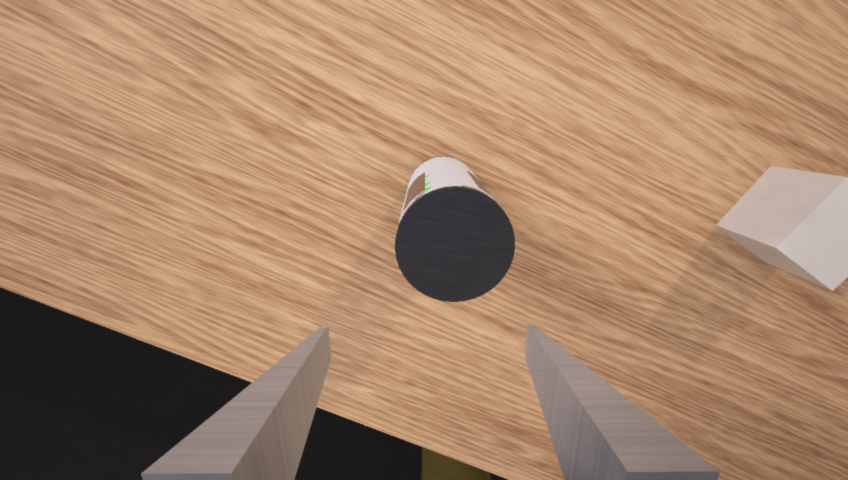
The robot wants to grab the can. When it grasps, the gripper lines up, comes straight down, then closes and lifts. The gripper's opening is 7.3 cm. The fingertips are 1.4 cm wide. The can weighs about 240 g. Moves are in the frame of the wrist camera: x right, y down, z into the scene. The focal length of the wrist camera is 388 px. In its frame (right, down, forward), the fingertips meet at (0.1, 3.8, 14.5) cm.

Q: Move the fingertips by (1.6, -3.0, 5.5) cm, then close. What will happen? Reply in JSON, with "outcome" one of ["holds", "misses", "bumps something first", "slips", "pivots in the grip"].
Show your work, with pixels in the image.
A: Open fingertips: (386, 255) and (528, 254)
Their height above the table: 10.8 cm
Way in: clear.
The fingers overlap it by 2.6 cm from their tips.
Width at the pads: 5.1 cm
Once gripped, the pads press on it about 10° from head-on.
Weight: about 240 g
Center of mass: (446, 211), 1.3 cm horizontally from the middle of where it's gripped
The pads can hold that.
Answer: {"outcome": "holds"}

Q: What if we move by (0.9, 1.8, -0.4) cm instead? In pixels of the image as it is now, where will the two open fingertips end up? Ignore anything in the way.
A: (351, 392) and (552, 391)

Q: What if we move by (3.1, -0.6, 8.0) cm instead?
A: (417, 295) and (543, 294)

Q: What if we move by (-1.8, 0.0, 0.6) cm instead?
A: (286, 337) and (474, 335)

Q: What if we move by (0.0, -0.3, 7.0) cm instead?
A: (360, 303) and (492, 302)

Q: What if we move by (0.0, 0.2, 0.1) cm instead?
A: (330, 344) and (524, 343)

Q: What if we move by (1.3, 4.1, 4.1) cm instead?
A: (377, 404) and (530, 403)

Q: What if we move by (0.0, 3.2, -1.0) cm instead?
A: (323, 439) and (533, 438)

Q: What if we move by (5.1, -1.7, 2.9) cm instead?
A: (460, 287) and (623, 286)
